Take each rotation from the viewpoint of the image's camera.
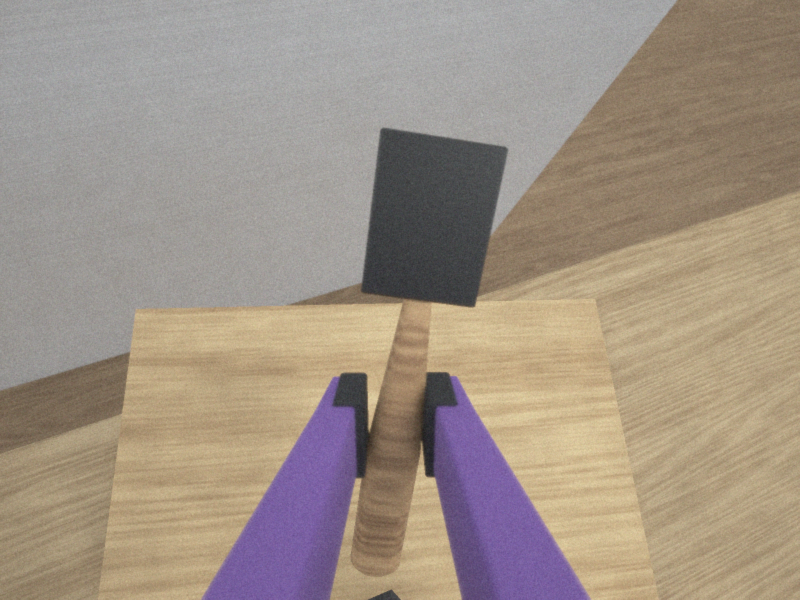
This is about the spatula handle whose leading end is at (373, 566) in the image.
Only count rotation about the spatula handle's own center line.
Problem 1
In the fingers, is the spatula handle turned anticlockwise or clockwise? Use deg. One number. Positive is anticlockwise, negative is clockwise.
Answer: 0.0
